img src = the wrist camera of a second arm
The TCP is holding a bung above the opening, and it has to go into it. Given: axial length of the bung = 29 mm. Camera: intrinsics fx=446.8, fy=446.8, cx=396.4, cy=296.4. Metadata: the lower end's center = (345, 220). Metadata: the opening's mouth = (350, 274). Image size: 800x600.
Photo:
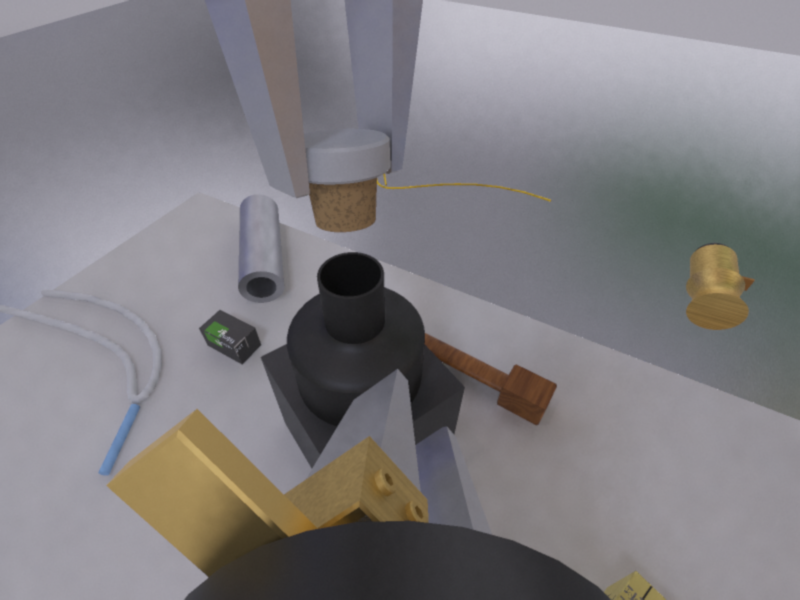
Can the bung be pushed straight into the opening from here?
Not yet. Tilt the bung's top 16.6 degrees toward the camera, pivoting on its lower end. Then push it straight in.

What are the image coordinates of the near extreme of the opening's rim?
(352, 296)

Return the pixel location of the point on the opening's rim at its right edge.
(380, 271)

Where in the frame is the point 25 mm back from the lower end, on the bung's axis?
(339, 150)

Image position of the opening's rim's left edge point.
(319, 277)

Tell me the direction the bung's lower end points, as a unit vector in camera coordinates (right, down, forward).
[0.03, 0.86, 0.51]

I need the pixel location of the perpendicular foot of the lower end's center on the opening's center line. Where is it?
(345, 221)

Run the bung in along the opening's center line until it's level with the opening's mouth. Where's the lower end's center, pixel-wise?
(350, 274)
